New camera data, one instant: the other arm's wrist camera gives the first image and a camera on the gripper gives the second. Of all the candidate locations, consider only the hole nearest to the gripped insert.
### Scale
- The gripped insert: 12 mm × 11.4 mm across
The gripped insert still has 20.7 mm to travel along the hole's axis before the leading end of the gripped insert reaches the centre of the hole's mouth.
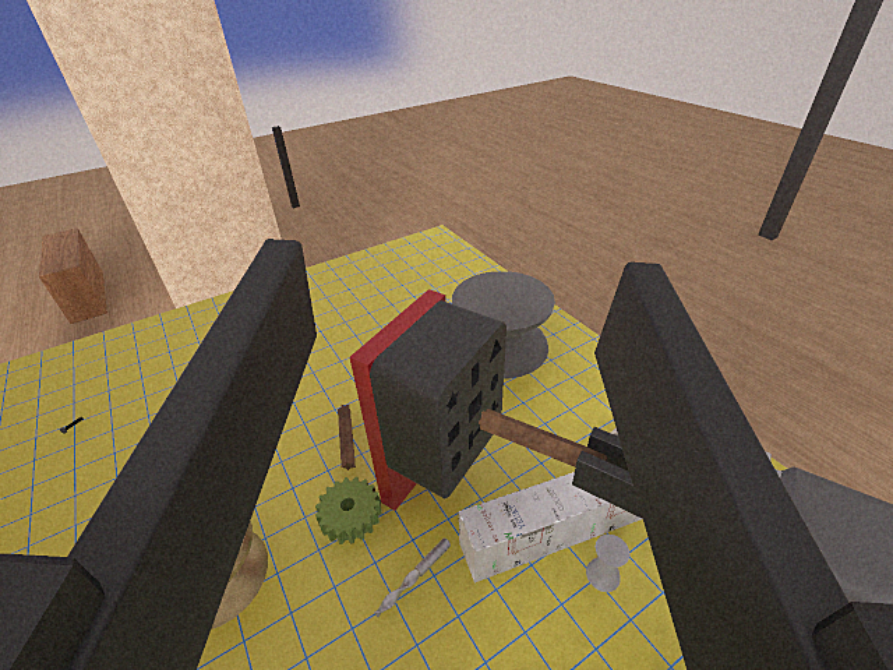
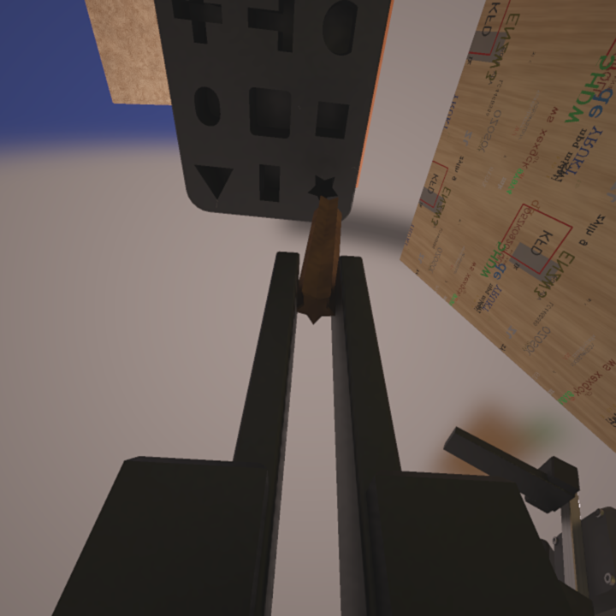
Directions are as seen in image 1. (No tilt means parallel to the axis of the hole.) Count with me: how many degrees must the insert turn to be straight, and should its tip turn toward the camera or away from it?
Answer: 3 degrees, away from the camera.
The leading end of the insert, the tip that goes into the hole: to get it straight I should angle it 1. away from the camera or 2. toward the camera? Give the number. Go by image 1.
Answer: 1
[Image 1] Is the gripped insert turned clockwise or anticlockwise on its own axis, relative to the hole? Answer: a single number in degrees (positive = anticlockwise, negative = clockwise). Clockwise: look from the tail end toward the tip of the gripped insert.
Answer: 2
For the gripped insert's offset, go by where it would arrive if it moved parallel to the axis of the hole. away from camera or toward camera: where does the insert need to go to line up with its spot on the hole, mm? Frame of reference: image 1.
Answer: away from camera, 1.2 mm
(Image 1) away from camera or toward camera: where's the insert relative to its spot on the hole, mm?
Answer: toward camera, 1.2 mm
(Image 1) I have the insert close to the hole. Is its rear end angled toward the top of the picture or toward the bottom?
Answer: Top
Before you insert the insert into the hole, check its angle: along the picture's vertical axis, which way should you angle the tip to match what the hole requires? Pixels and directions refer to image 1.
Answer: Up
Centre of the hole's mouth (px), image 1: (452, 401)
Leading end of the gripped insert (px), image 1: (482, 418)
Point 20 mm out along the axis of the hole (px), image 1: (483, 415)
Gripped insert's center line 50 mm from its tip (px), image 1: (570, 452)
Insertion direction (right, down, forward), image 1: [-0.84, -0.32, 0.44]
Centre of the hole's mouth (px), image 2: (323, 189)
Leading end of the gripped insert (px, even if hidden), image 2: (328, 207)
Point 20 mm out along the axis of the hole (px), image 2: (323, 206)
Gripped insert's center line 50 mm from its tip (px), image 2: (319, 272)
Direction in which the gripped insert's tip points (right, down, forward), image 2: [0.10, -0.64, 0.76]
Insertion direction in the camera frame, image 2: [0.03, -0.66, 0.75]
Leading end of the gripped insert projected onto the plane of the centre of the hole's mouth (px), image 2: (327, 189)
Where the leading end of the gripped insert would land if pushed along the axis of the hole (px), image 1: (450, 403)
